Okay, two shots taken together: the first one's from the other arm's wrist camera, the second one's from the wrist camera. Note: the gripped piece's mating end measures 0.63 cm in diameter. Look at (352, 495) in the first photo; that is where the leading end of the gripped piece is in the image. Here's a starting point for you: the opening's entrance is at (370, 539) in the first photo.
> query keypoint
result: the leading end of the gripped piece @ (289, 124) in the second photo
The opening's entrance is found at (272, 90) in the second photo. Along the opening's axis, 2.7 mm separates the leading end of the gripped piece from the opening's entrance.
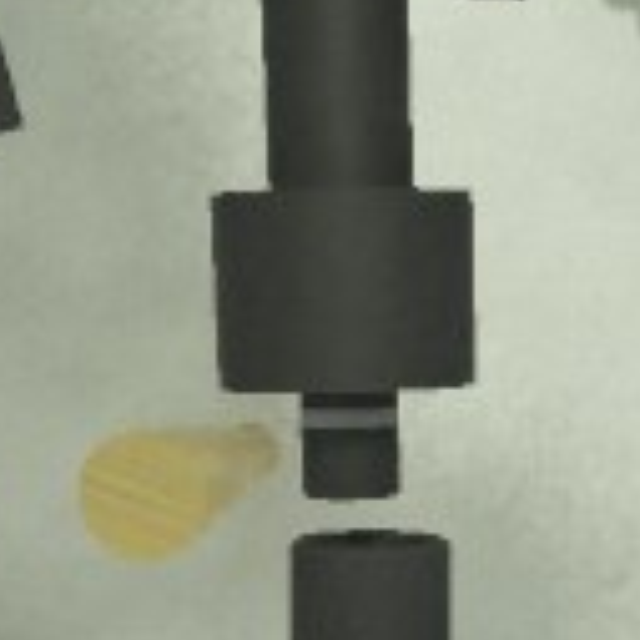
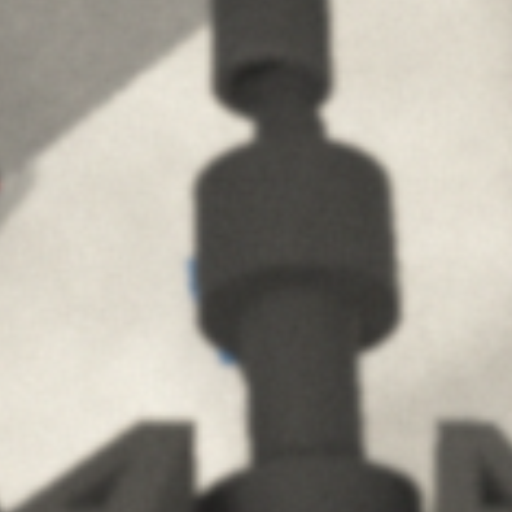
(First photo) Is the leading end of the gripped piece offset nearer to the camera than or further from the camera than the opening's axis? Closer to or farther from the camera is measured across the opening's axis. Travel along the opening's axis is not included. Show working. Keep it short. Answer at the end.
The first photo: tip at (352, 495), opening at (370, 539)
The second photo: tip at (289, 124), opening at (272, 90)
Let g be the gap along the axis, d the offset away from the first photo's camera, and s the offset to the right in the first photo
s ≈ -1.1 mm
In the first photo it looks 2.8 mm out along the axis: 0.99 g + 0.13 d = 2.8
In the second photo it looks 2.7 mm out along the axis: 0.79 g + 0.6 d + 0.12 s = 2.7
Solving: g = 2.7 mm, d = 1.2 mm
=> Further

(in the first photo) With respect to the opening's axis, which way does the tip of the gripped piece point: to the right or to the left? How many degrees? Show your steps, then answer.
Tip at (352, 495)
20 mm back along its center line: (341, 175)
If it were straight, that would be at (348, 175)
The difference has a component of 7.8 px to the left
At about 16.06 px/mm, that's 7.8 / 16.06 = 0.5 mm
Its rear end leans asin(0.5 / 20) = 1° that way, so its tip points to the right
=> Right, 1°
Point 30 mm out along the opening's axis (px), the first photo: (366, 51)
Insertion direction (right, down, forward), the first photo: [-0.01, 0.98, 0.21]
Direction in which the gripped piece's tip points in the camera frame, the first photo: [0.02, 0.98, 0.20]
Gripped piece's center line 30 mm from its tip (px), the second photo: (306, 443)
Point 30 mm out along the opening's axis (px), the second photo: (277, 407)
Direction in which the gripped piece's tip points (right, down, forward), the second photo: [-0.09, -0.90, 0.43]
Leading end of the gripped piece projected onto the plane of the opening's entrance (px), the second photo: (288, 98)
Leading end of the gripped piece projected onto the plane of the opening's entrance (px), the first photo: (352, 536)
